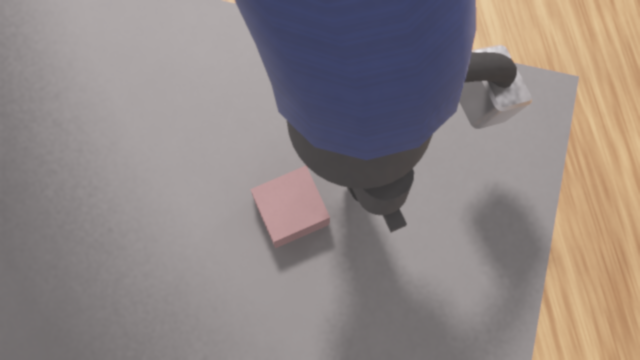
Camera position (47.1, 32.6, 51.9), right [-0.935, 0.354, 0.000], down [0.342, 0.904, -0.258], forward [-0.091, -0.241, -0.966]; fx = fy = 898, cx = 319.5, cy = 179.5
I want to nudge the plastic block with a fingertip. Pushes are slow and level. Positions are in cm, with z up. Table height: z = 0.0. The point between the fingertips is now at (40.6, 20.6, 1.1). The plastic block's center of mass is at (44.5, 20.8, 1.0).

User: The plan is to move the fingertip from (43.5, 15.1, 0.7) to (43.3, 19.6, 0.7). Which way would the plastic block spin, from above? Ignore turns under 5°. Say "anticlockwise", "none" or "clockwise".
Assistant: clockwise
